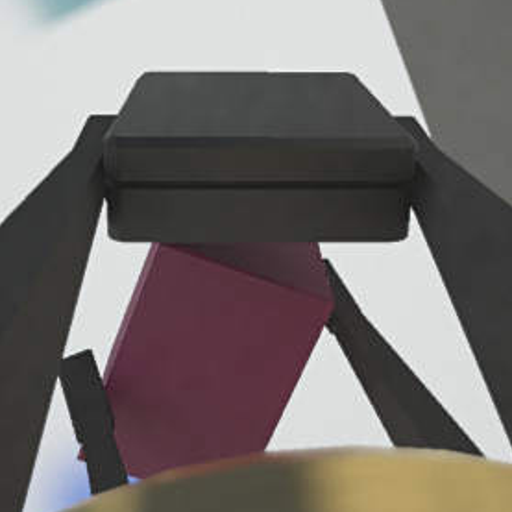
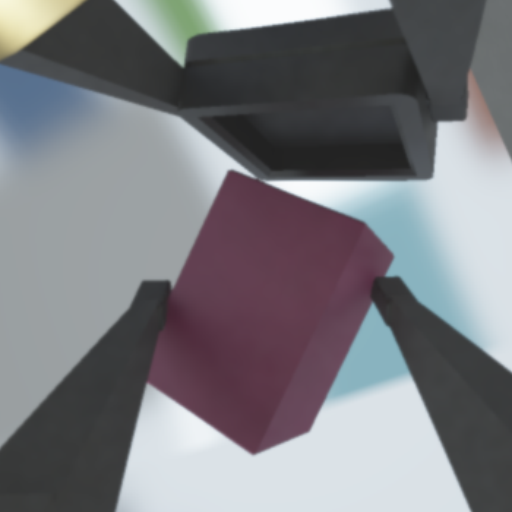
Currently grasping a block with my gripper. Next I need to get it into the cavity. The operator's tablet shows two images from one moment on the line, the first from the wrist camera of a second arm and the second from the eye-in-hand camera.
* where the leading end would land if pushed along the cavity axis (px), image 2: (323, 159)
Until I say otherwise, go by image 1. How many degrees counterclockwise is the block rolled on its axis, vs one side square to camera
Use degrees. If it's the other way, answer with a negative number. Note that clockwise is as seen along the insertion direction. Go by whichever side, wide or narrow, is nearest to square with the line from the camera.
-11
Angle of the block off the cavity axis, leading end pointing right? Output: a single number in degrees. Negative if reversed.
20
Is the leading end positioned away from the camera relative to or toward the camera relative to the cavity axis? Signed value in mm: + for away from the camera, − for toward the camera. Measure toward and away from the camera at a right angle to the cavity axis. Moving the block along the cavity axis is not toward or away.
9.8
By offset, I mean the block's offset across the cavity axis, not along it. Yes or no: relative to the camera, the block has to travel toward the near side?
Yes
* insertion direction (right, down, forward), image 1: [0.01, -0.96, -0.27]
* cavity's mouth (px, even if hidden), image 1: (252, 183)
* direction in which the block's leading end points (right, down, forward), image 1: [0.36, -0.90, -0.25]
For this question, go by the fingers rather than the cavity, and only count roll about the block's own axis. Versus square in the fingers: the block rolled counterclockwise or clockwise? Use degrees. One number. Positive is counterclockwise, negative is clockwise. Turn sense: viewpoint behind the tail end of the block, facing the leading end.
29
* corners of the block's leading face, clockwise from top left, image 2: (232, 169), (364, 221), (393, 253), (285, 208)
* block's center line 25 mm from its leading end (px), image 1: (218, 300)
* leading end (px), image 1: (248, 230)
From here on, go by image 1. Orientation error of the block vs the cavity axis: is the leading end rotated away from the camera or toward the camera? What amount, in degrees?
1 degree away
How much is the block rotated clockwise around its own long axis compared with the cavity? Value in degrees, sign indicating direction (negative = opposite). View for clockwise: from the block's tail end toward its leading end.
-2
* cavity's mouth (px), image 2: (317, 149)
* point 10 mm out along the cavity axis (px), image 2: (313, 179)
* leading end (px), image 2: (318, 213)
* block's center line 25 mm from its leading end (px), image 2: (286, 279)
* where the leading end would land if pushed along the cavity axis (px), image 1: (249, 169)
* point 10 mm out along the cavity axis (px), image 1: (251, 216)
